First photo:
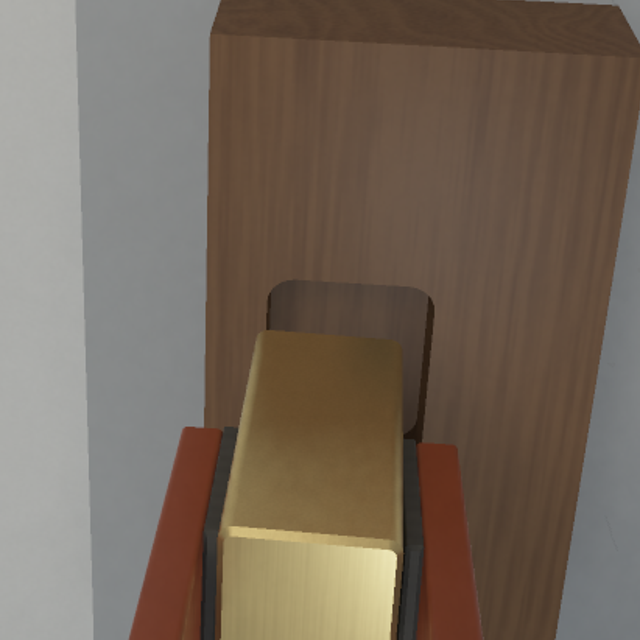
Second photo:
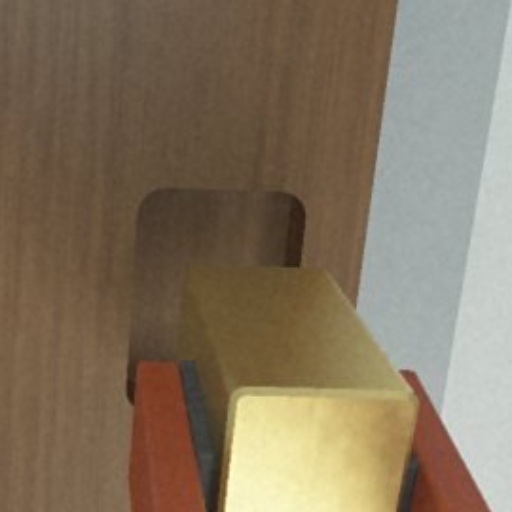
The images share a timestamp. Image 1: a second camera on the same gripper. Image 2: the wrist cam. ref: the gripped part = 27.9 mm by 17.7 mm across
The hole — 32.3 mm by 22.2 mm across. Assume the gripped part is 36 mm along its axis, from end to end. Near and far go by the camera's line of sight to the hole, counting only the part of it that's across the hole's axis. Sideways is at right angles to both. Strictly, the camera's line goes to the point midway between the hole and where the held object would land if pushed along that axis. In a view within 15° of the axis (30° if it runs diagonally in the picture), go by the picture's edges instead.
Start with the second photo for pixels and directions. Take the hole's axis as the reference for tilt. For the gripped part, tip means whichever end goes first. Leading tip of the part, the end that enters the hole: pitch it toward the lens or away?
Away

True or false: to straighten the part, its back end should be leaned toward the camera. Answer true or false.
true

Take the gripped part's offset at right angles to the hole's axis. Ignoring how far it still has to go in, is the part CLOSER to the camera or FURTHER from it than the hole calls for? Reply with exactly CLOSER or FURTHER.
FURTHER

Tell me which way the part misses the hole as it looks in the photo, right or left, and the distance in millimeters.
Right, 0.9 millimeters

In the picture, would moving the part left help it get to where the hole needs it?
Yes

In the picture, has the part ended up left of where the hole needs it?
No
